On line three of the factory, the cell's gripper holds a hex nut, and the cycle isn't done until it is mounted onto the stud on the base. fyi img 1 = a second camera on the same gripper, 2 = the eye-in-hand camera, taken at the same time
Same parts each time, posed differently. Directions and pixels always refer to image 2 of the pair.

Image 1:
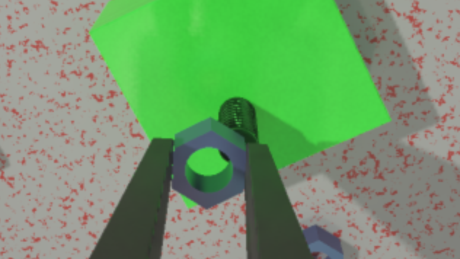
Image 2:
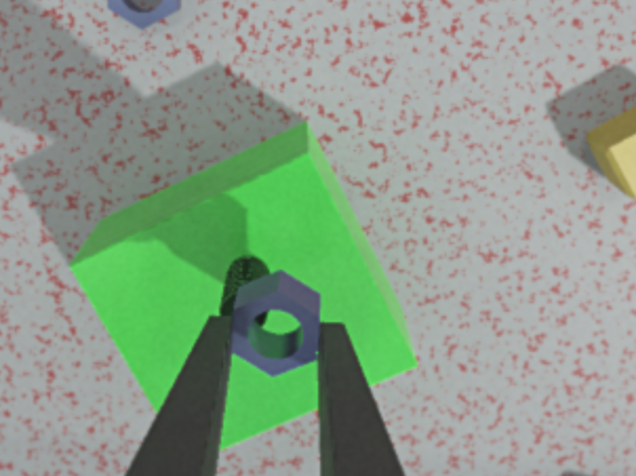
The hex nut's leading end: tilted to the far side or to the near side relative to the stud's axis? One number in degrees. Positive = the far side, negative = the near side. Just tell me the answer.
-5.0

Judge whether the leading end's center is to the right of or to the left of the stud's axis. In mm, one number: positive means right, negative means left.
5.5

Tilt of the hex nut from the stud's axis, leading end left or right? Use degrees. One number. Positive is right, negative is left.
2.6

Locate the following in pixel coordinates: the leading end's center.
[278, 310]

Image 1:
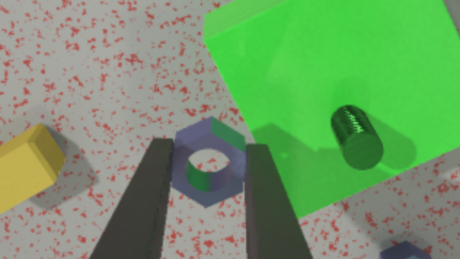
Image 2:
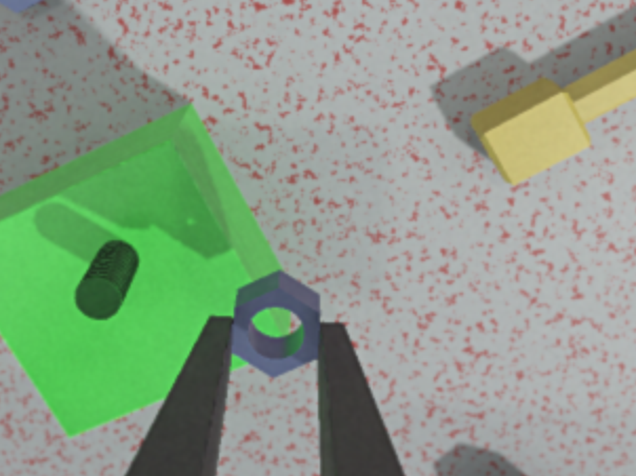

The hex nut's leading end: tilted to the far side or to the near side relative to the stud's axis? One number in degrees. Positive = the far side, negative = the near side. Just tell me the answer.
3.7

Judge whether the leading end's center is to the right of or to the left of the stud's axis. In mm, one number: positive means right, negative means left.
27.9

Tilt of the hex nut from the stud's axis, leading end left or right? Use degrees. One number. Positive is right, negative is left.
0.0

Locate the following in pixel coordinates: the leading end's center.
[277, 312]

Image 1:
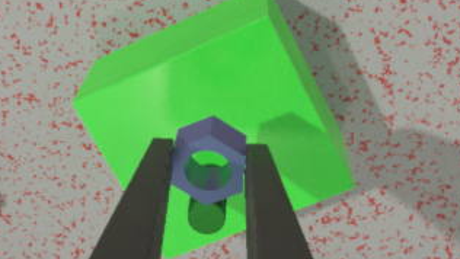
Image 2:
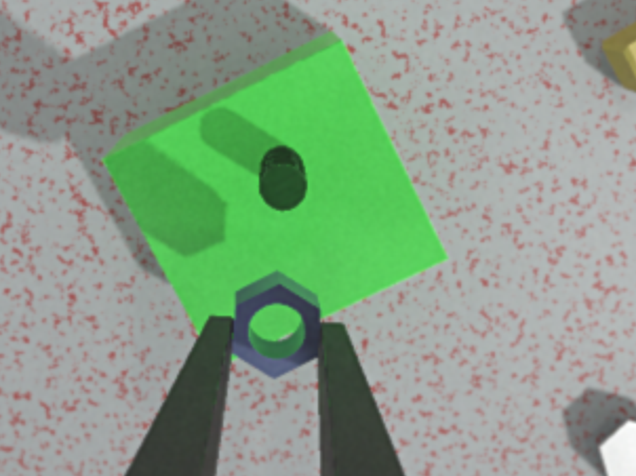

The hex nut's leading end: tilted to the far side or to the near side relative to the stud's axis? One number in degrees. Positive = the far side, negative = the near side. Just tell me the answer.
3.5

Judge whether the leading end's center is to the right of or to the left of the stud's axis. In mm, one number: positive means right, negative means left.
-2.0

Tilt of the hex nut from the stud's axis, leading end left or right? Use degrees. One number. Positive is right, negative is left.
-2.4

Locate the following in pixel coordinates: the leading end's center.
[274, 315]

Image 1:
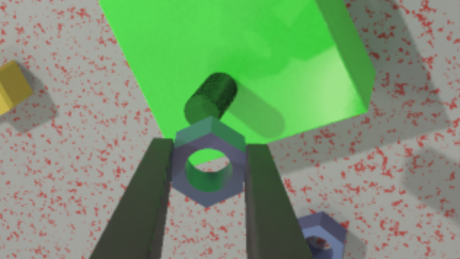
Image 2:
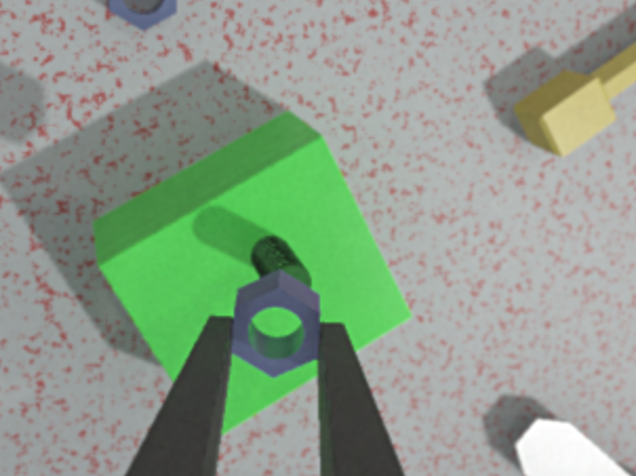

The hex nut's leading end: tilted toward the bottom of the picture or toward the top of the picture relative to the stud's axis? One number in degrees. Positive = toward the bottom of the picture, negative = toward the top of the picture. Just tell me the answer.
-0.1

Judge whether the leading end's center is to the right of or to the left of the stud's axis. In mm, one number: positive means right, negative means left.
-5.7

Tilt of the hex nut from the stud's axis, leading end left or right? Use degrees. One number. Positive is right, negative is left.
16.8

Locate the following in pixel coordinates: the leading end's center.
[277, 312]

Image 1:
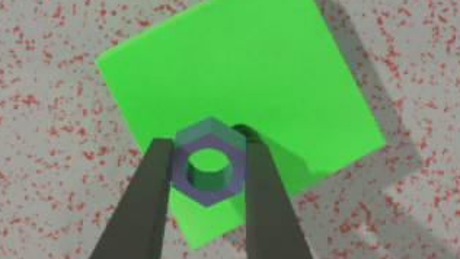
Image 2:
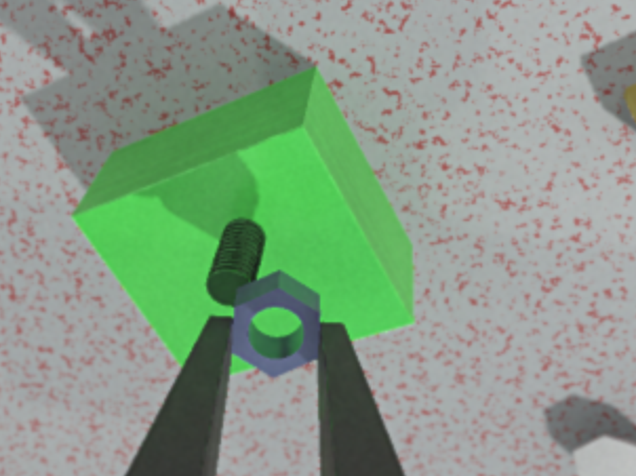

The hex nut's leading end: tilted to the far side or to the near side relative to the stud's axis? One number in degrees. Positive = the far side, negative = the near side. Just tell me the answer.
16.4

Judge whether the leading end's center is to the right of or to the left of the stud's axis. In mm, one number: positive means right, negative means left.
8.2

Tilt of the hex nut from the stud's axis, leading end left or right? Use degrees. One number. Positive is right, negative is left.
-3.2

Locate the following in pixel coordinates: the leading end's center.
[277, 312]

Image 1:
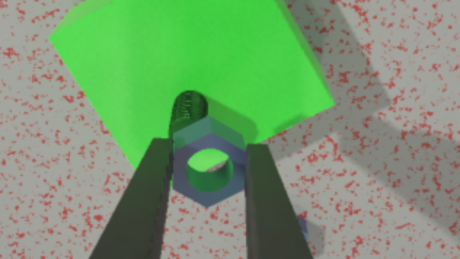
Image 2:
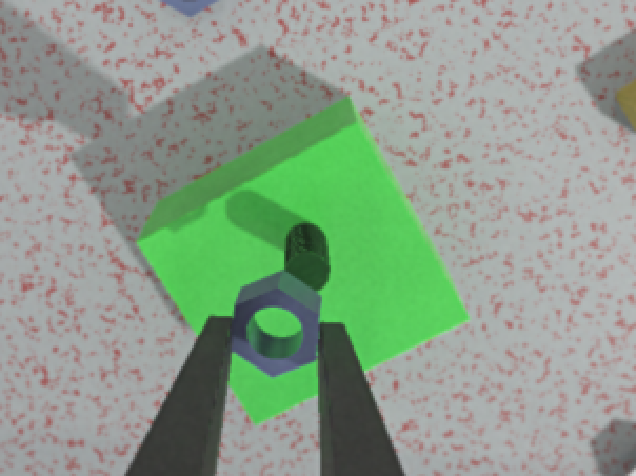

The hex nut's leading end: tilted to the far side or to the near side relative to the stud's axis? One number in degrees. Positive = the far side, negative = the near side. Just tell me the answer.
0.1

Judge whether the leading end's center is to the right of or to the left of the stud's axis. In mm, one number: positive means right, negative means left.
-4.3

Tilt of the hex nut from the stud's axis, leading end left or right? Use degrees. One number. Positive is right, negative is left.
5.5

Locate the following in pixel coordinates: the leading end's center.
[280, 312]
